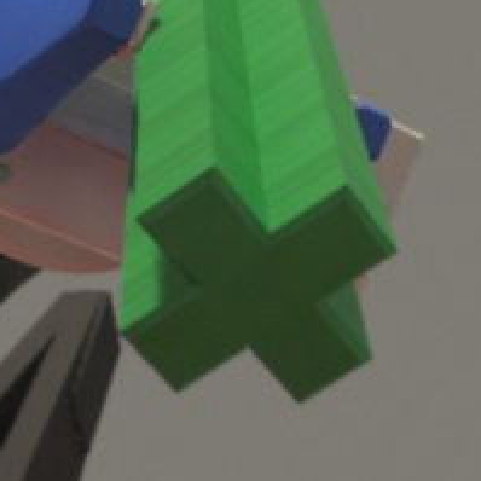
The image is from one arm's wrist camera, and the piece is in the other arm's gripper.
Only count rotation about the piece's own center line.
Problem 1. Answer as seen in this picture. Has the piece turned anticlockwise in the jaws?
No
